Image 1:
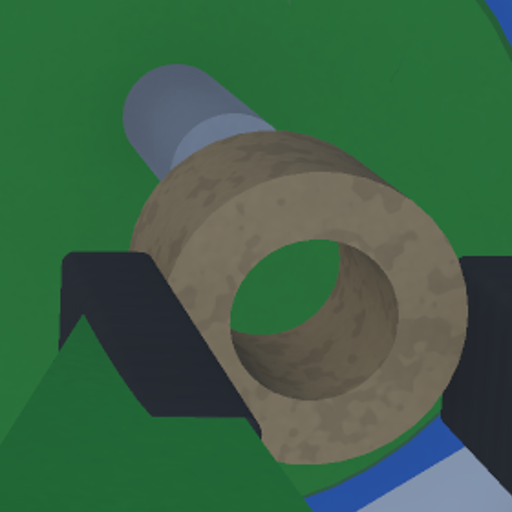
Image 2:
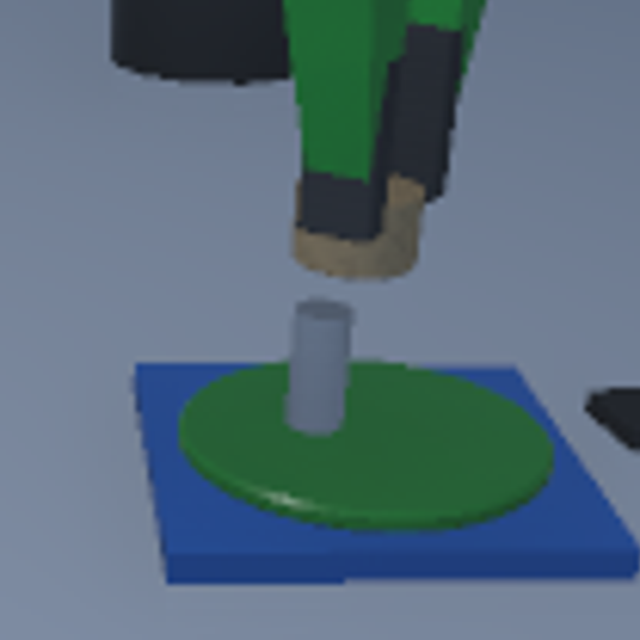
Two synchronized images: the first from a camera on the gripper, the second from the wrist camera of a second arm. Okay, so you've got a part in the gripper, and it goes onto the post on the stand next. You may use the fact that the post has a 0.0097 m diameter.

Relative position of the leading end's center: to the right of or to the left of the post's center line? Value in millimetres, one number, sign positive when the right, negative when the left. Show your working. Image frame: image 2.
Leading end at [353, 259], post at [324, 309]
Gap along the axis ≈ 9.3 mm
Pushed straight on, it lands at [348, 314]
Its miss has a component of 24.6 px to the right
Scale that way ≈ 6.14 px/mm
Offset = 24.6 / 6.14 = 4.0 mm
Final answer: 4.0
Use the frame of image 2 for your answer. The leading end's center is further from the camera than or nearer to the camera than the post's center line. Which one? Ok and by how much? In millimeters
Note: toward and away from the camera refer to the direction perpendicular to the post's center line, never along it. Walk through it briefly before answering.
Image 2: leading end at [353, 259], post at [324, 309]
Image 1: leading end at [264, 263], post at [231, 173]
Let g be the gap along the axis, d the offset away from image 2's camera, and s the offset to the right in image 2
s ≈ 4.0 mm
In image 2 it looks 8.2 mm out along the axis: 0.94 g + 0.34 d = 8.2
In image 1 it looks -2.9 mm across the axis (right is positive): 0.92 d - 0.4 s = -2.9
Solving: g = 9.2 mm, d = -1.4 mm
Final answer: 1.4 mm nearer
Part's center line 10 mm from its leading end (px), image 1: [306, 311]
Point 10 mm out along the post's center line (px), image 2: [329, 250]
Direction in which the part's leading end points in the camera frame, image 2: [-0.05, 0.86, 0.51]
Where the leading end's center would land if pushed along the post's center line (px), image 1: [231, 225]
